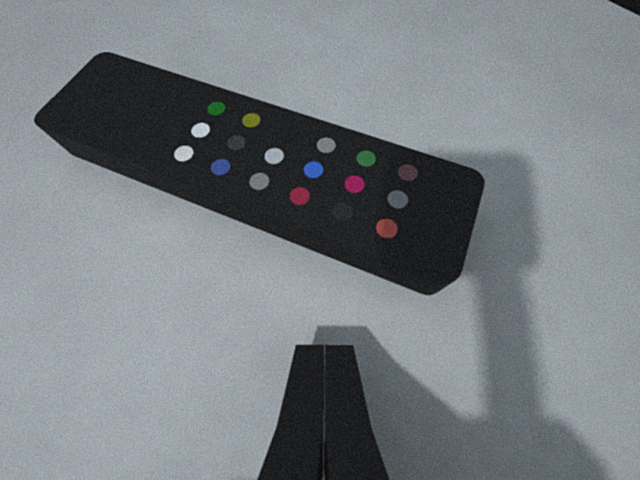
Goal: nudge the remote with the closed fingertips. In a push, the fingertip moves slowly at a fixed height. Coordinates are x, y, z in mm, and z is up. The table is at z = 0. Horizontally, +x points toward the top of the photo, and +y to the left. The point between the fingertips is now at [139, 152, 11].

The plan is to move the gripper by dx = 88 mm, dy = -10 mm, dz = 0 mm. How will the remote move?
It slides, and turns counterclockwise by about 30° (seen from above).
